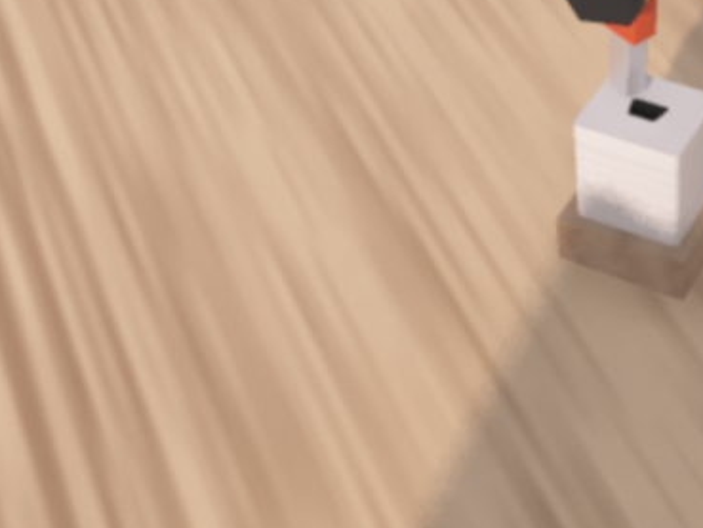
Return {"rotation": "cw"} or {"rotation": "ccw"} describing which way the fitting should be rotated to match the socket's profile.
{"rotation": "ccw"}
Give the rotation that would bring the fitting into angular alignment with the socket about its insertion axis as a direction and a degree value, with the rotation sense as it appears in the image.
anticlockwise 22 deg
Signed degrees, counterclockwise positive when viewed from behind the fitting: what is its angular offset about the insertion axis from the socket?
-22
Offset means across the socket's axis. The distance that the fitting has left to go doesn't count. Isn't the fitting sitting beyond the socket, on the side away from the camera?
Yes
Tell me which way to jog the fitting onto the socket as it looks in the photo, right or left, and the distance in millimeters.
Right, 2.2 millimeters
